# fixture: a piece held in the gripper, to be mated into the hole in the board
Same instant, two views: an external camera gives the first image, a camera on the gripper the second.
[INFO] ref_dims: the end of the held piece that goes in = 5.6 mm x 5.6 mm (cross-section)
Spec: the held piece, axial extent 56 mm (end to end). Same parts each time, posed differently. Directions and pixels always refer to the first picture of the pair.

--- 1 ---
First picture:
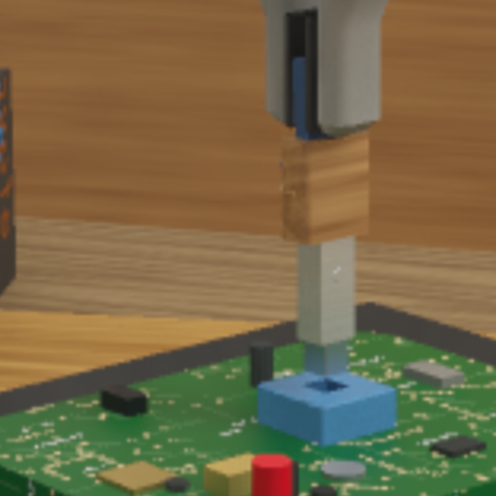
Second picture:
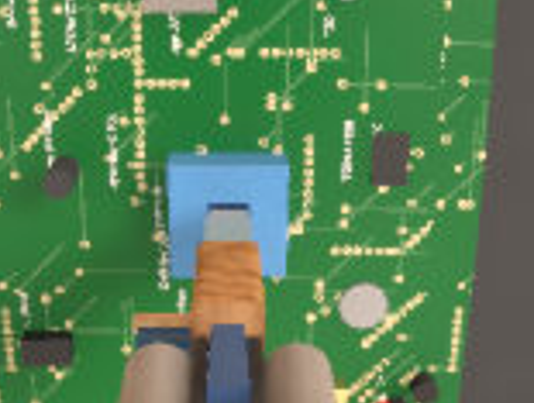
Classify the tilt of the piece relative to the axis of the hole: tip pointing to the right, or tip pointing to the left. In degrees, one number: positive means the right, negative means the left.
0
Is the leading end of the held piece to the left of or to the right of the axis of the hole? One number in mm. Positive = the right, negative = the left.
0
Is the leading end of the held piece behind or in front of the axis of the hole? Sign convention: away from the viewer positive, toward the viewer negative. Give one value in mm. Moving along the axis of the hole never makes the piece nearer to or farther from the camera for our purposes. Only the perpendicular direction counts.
0
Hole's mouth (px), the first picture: (326, 385)

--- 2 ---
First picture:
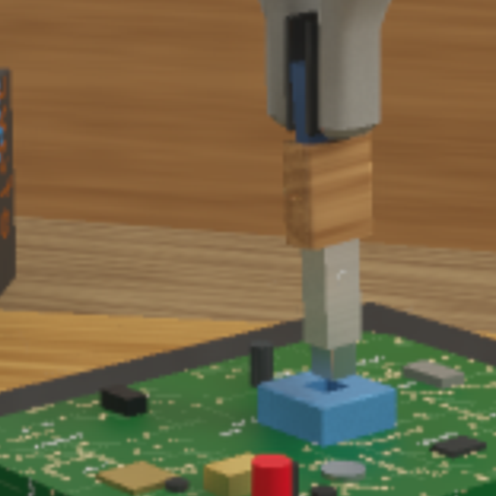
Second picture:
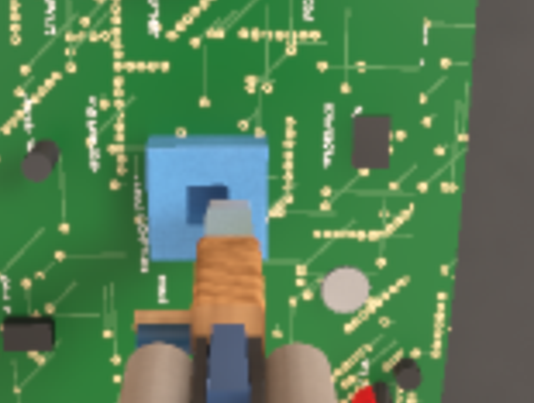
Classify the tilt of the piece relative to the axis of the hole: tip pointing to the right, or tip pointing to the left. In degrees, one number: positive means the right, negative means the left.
2
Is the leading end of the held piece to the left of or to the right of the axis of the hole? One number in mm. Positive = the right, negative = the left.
1
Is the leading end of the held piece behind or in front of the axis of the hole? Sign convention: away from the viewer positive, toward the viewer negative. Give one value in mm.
-3
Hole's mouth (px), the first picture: (326, 385)

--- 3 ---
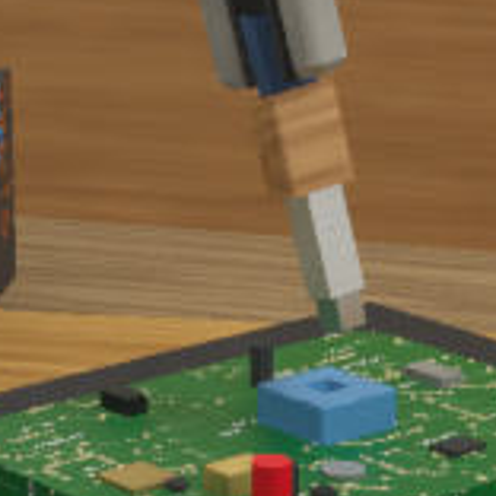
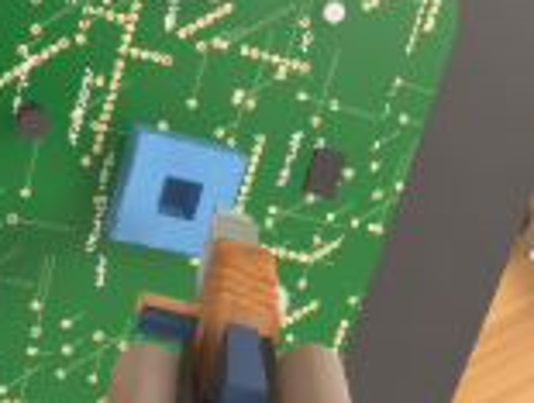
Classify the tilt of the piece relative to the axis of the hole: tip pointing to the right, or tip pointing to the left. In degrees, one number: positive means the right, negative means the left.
13
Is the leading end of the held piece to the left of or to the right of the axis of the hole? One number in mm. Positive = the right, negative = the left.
3
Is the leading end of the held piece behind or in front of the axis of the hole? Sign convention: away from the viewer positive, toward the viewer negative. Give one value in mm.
-3
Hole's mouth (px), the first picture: (326, 385)

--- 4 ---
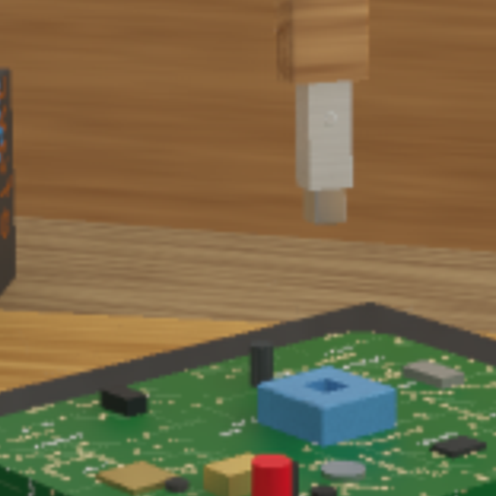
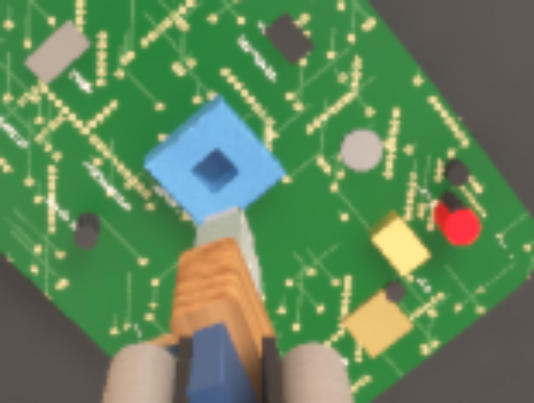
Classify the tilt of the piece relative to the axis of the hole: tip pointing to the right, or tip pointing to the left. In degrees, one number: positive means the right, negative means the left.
1
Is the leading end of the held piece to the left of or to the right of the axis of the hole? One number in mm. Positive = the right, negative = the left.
0
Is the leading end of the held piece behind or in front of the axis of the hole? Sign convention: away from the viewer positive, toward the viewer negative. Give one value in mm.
0
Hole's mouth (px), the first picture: (326, 385)

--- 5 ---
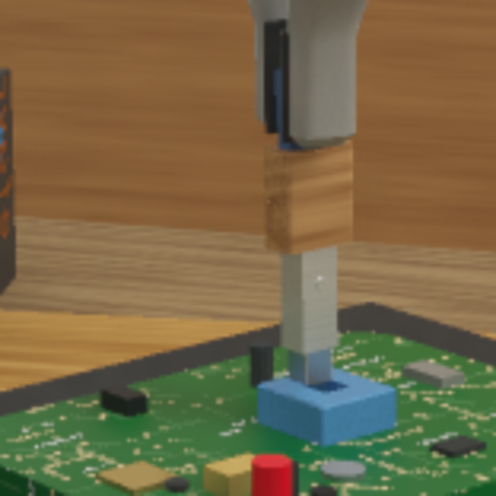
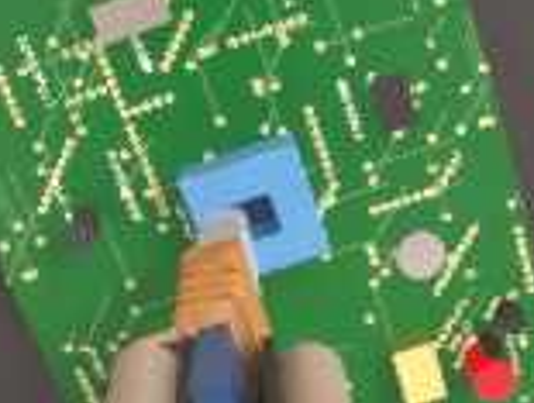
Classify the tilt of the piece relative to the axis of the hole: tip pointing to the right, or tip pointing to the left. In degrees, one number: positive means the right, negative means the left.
0
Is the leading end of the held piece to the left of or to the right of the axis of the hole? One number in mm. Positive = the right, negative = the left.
-3
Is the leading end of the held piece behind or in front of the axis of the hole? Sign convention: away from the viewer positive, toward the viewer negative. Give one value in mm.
3
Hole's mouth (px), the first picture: (326, 385)
